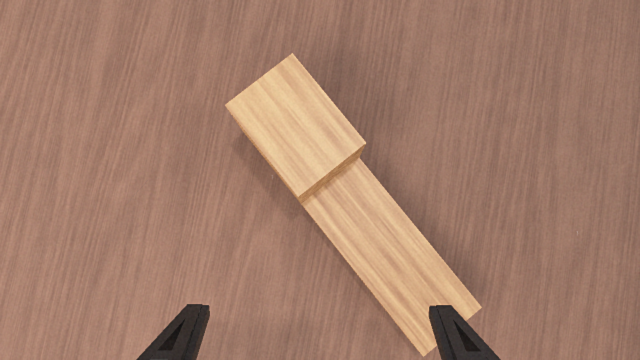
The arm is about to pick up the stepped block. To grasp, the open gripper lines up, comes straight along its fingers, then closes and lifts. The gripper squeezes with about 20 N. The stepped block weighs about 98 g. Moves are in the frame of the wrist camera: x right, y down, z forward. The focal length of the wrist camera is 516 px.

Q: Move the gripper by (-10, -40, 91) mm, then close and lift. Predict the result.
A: A finger catches its edge, and pushes it aside.
